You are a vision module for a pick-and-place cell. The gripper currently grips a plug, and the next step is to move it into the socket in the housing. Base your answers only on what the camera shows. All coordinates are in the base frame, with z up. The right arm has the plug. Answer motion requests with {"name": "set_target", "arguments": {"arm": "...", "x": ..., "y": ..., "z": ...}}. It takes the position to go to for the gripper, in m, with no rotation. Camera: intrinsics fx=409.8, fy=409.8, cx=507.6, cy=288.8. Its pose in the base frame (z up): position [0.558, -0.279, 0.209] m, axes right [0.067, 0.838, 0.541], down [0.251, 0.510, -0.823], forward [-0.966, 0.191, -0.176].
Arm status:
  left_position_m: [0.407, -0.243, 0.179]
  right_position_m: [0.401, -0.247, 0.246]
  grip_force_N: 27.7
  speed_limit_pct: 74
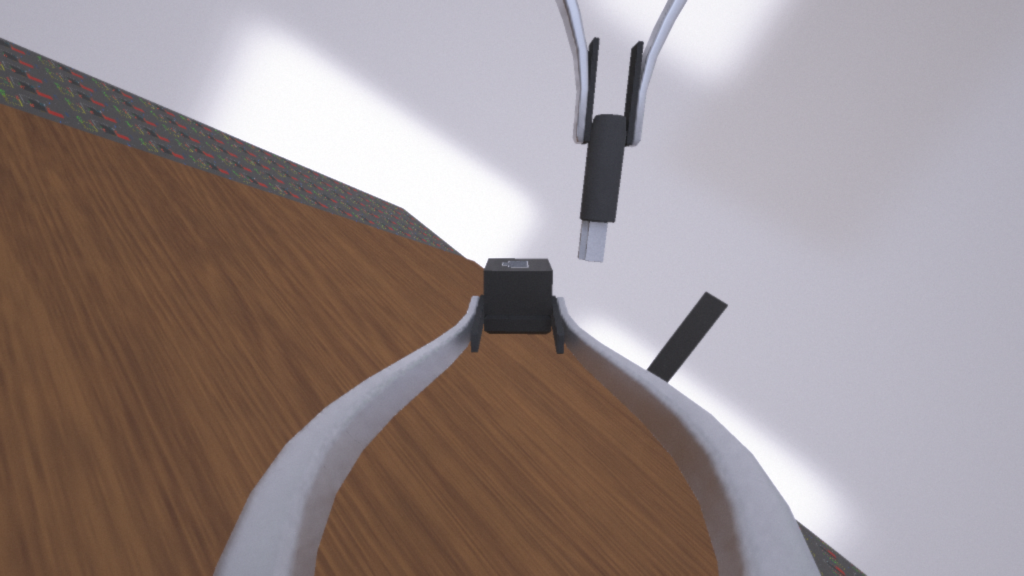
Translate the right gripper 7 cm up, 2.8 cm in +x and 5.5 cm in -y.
{"name": "set_target", "arguments": {"arm": "right", "x": 0.429, "y": -0.302, "z": 0.316}}
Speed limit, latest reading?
74%
